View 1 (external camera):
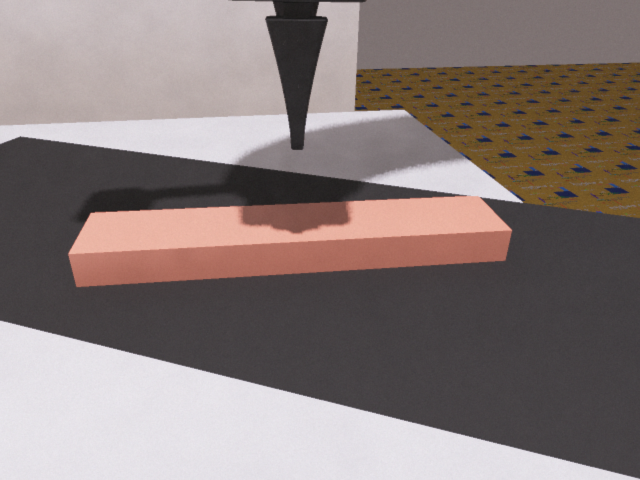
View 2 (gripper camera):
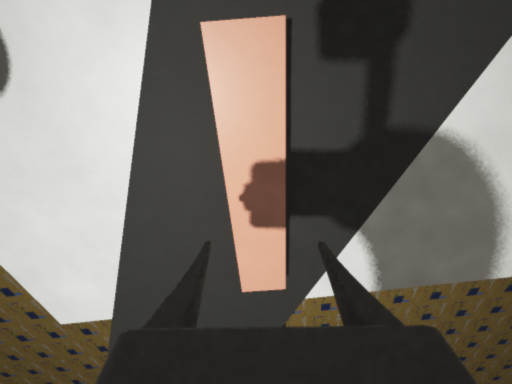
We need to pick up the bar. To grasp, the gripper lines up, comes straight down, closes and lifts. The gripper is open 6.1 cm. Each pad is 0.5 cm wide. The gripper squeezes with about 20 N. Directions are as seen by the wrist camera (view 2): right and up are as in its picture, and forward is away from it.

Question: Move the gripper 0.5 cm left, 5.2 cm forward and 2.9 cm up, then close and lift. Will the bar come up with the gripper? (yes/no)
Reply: yes

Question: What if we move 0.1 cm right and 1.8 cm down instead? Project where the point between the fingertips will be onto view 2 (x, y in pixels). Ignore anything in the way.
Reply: (266, 275)

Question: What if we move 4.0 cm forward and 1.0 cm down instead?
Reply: (262, 245)

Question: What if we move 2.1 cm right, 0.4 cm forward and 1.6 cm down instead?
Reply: (301, 269)
